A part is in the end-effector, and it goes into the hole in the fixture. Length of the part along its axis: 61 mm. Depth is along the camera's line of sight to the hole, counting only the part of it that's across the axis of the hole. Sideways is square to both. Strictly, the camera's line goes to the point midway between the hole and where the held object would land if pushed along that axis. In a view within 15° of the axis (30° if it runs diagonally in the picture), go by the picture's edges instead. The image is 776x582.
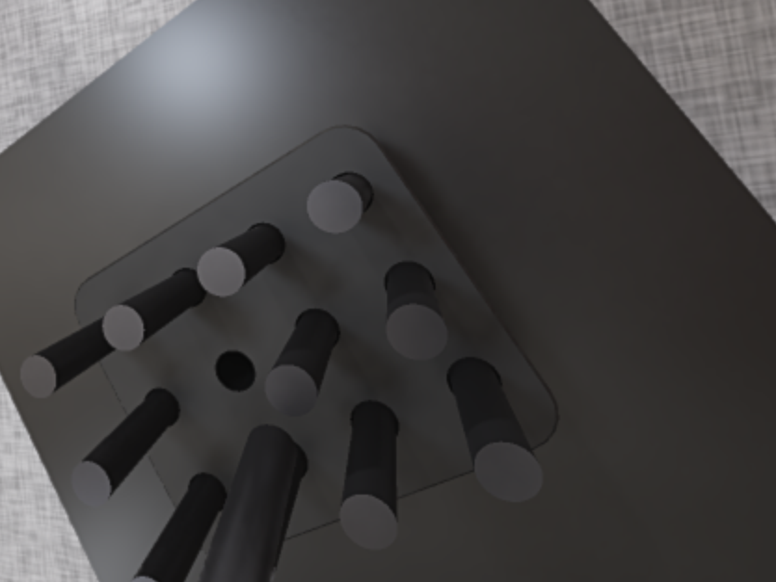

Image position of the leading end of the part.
[271, 447]

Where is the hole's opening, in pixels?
[235, 371]

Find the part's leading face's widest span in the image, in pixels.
53

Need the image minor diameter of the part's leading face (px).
42

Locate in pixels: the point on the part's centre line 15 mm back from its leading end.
[254, 508]

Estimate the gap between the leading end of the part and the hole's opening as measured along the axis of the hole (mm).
33.7

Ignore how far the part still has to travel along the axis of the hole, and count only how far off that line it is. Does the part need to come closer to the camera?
No.

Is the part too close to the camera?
Yes.

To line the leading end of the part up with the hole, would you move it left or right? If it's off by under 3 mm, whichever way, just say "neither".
left

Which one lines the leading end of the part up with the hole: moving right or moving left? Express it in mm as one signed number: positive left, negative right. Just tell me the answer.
+12.9

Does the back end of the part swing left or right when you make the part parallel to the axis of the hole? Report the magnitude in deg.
4.9° left

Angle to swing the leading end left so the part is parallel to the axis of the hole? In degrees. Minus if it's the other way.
-4.9

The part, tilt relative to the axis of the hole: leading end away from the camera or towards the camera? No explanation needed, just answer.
towards
